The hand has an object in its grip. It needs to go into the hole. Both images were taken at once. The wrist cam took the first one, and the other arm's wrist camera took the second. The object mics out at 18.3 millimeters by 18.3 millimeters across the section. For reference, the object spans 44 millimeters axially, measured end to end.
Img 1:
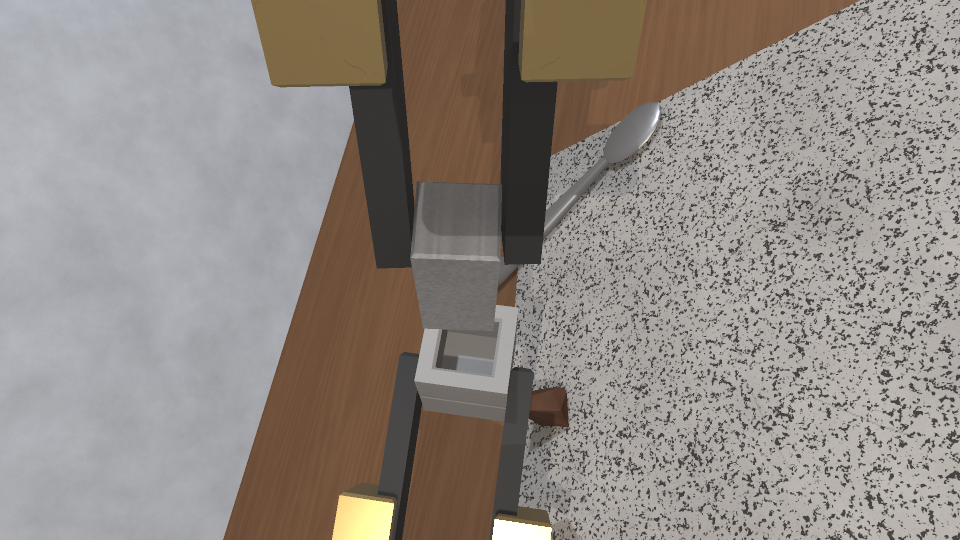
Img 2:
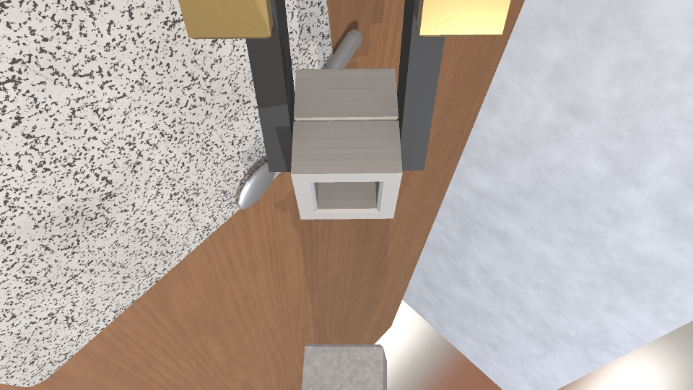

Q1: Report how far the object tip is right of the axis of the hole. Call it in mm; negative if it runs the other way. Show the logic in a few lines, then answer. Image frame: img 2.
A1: Tip at (348, 351), hole at (346, 198)
Gap along the axis ≈ 44.2 mm
Pushed straight in, it lands at (346, 193)
Its miss has a component of 0.2 px left
Scale that way ≈ 3.4 px/mm
Offset = 0.2 / 3.4 = 0.1 mm
Answer: -0.1

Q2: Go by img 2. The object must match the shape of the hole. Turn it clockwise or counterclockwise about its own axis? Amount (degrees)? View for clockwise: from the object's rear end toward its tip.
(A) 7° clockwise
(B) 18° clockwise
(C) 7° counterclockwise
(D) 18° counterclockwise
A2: A

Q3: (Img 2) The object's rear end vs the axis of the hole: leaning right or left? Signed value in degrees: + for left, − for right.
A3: +2

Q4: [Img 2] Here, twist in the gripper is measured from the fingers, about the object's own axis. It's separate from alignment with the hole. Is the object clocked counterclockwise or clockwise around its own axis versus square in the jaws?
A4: Clockwise

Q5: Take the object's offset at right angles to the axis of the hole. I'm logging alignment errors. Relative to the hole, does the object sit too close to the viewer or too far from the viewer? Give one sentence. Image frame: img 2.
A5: It sits too close to the viewer.

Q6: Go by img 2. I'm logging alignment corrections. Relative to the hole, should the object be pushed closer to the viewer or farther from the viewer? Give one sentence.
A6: It should be pushed farther from the viewer.

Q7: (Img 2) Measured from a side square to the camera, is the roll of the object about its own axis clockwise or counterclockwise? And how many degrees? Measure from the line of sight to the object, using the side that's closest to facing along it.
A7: 7° counterclockwise

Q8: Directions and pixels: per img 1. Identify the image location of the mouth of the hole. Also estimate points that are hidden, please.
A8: (467, 343)

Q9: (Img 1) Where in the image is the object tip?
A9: (459, 298)

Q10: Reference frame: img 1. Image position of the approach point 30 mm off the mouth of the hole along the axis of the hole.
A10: (463, 307)

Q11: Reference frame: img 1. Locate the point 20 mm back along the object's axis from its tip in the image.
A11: (458, 266)

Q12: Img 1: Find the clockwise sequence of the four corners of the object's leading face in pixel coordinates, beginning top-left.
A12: (430, 268), (492, 270), (490, 329), (426, 326)

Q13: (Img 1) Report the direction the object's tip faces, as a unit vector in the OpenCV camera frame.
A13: [-0.02, 0.42, 0.91]

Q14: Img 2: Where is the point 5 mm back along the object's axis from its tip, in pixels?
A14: (347, 372)

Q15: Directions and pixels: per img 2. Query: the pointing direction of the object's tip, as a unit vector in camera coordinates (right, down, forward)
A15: [0.03, -0.88, 0.47]

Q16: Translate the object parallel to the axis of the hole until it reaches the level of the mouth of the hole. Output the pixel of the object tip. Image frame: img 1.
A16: (466, 353)

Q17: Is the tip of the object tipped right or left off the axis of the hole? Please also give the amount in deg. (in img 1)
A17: 2° left

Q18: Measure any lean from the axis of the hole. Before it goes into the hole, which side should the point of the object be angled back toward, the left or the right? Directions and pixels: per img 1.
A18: It should be angled back toward the right.
